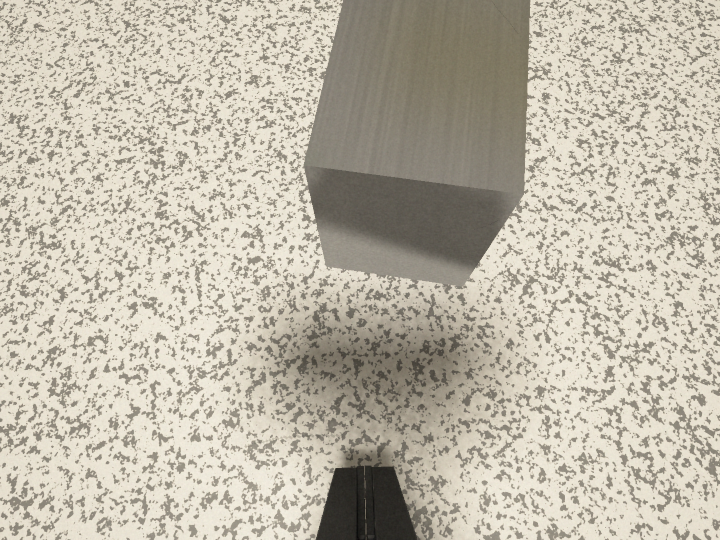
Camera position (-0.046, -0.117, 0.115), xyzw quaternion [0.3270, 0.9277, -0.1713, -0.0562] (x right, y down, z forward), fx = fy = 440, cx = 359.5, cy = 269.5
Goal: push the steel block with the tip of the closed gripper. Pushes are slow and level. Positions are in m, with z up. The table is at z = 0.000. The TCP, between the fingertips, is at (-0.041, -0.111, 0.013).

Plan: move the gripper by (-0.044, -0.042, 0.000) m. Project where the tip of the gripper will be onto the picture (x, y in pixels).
(395, 221)

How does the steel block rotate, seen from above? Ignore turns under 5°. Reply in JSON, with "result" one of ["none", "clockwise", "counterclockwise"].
{"result": "none"}

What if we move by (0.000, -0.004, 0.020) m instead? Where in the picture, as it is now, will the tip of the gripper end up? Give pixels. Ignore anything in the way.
(348, 464)

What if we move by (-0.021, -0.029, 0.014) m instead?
(355, 293)

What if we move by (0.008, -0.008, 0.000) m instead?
(311, 470)

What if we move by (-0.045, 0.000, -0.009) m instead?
(503, 350)

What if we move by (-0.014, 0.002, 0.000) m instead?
(422, 439)
